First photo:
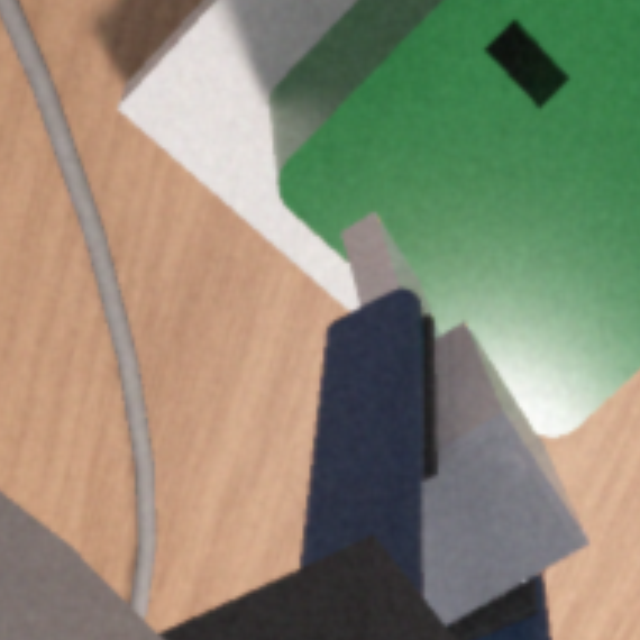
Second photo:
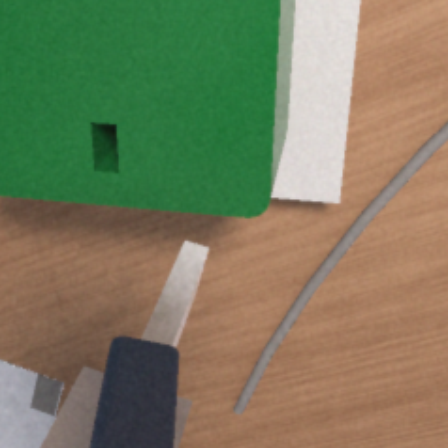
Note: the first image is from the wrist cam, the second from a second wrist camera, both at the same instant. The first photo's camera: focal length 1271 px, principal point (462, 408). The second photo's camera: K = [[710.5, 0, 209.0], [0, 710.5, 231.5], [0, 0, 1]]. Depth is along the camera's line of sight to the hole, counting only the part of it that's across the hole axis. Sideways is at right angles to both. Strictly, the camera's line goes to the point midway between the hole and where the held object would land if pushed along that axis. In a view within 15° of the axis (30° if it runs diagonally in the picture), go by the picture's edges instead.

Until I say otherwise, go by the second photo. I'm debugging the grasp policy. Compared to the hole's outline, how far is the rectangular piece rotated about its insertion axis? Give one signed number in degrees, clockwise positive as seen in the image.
14°
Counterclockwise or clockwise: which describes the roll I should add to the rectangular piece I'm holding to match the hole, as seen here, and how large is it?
Counterclockwise, 14°.
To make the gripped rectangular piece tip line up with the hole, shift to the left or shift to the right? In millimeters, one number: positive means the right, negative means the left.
-34.0
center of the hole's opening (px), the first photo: (527, 64)
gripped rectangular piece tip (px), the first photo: (381, 257)
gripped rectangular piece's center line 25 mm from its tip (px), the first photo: (403, 327)
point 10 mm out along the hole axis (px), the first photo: (540, 77)
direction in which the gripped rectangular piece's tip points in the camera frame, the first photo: [-0.17, -0.46, 0.87]
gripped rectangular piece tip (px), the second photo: (190, 267)
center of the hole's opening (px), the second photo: (105, 148)
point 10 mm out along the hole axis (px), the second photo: (93, 161)
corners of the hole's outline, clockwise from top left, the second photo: (90, 122), (116, 124), (119, 173), (94, 171)
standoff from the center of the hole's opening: 45.0 mm
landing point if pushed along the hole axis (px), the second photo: (222, 186)
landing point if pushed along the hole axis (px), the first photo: (354, 168)
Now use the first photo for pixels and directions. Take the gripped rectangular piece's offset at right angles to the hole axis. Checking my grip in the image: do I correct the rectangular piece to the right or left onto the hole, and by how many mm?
Right, 35.2 mm
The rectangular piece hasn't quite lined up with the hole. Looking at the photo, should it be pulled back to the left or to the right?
It should be pulled back to the right.
